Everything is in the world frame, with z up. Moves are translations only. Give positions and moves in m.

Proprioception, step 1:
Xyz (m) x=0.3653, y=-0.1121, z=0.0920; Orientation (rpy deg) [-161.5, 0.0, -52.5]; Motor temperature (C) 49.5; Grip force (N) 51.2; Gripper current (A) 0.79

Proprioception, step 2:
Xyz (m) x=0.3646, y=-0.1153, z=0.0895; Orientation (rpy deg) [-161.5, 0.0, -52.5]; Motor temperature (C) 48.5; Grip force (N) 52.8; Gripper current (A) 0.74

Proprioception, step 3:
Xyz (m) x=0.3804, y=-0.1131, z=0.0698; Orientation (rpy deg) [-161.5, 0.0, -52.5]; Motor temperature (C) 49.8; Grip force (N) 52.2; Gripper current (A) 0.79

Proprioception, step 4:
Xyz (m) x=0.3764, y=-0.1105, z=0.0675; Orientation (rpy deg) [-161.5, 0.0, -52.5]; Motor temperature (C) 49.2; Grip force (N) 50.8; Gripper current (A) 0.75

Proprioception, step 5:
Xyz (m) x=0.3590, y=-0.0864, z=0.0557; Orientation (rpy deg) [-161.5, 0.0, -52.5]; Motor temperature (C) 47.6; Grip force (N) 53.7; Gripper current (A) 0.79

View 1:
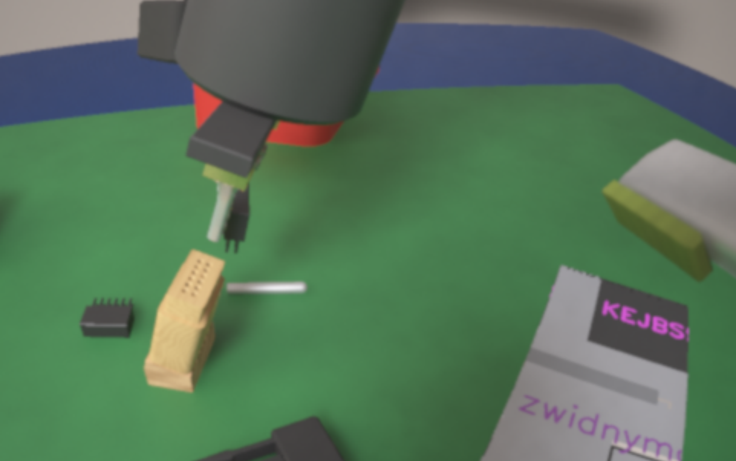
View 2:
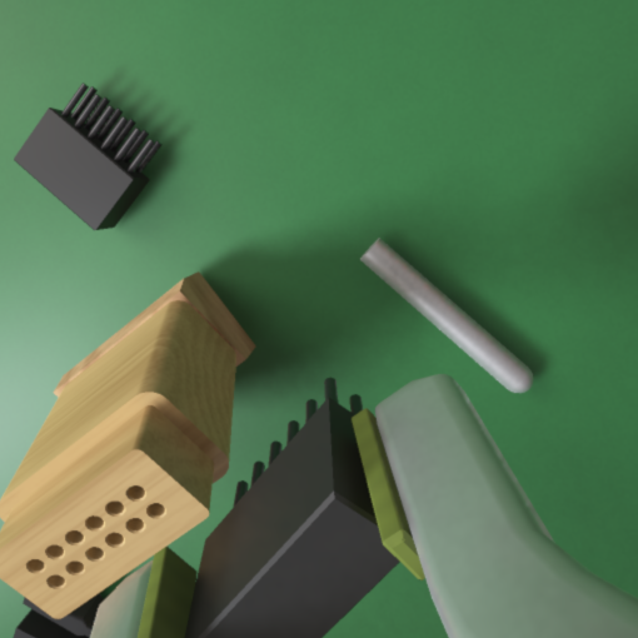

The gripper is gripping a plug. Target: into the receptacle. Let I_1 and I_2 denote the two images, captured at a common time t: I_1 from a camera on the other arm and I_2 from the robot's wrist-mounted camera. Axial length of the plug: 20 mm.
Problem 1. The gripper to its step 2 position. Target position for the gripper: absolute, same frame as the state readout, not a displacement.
x=0.3646, y=-0.1153, z=0.0895
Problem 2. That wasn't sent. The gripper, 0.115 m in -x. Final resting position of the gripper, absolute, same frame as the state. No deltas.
x=0.2440, y=-0.0864, z=0.0557
